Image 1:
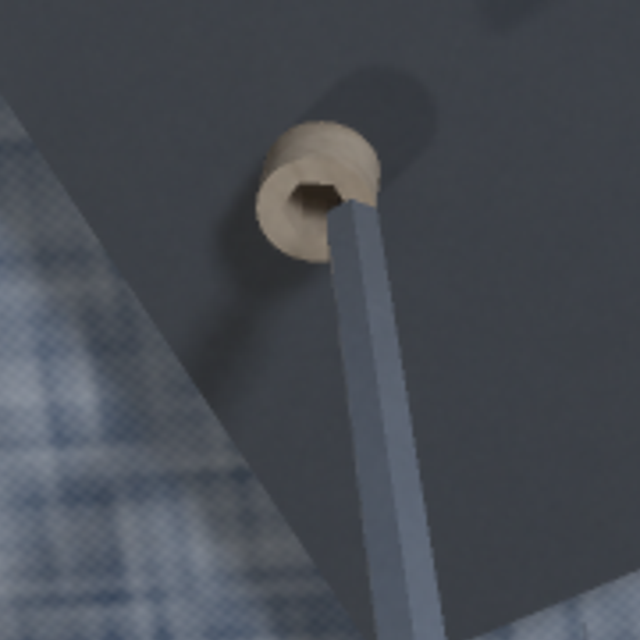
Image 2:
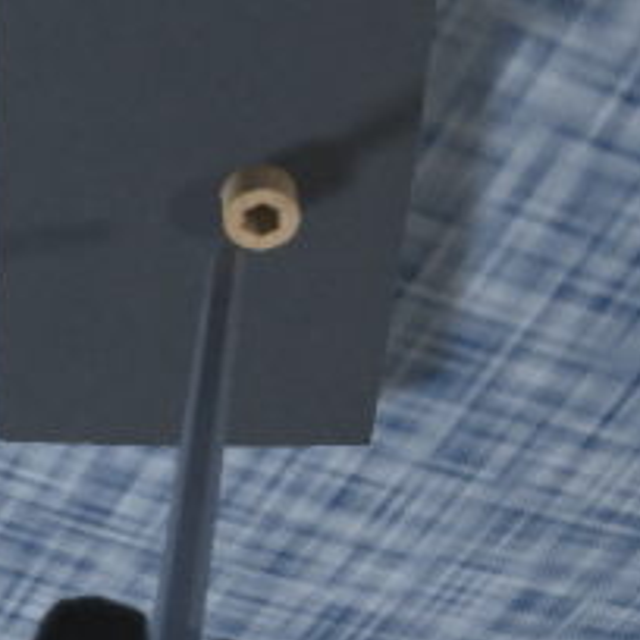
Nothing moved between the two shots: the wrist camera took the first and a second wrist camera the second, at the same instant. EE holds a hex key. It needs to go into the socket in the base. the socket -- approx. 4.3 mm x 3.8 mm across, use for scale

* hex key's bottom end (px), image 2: [227, 258]

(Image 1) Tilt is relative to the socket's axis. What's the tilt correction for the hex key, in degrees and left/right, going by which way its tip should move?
10° right

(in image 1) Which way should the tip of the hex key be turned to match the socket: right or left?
Right
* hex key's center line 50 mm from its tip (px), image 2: [177, 626]
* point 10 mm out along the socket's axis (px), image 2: [269, 284]

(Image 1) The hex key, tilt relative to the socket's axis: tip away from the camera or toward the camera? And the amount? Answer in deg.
toward, 1°

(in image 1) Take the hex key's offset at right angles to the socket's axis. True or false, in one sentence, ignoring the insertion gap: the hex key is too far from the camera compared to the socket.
False, it is not too far from the camera.
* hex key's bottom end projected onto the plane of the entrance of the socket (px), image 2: [224, 227]
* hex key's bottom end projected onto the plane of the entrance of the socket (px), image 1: [358, 175]
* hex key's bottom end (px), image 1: [351, 220]
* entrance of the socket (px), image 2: [261, 219]
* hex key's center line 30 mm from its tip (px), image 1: [404, 597]
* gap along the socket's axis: 5.0 mm
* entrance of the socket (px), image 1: [315, 210]
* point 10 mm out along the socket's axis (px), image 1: [298, 306]
